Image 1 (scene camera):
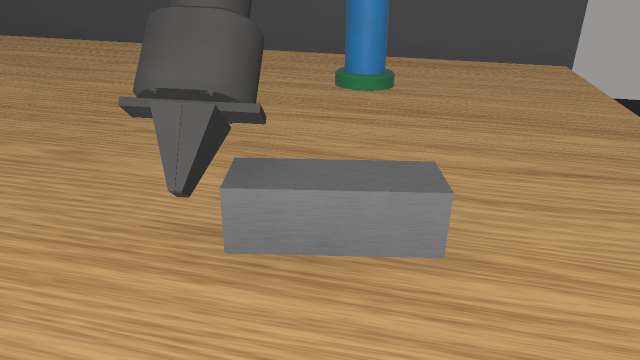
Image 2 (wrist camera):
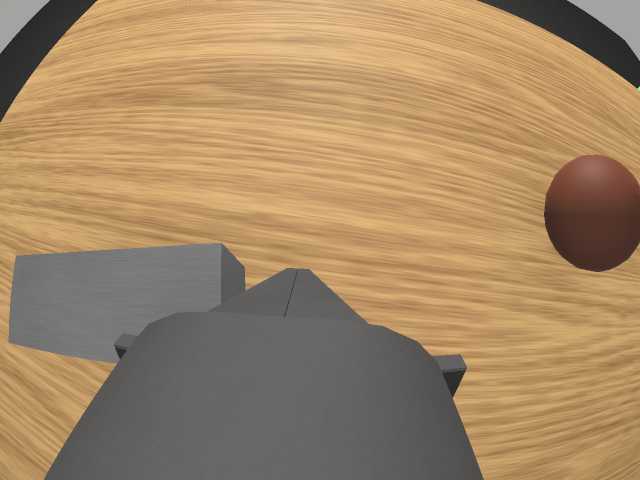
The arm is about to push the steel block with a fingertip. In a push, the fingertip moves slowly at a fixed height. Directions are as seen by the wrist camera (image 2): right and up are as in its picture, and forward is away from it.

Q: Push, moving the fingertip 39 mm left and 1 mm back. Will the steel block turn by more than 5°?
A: No.
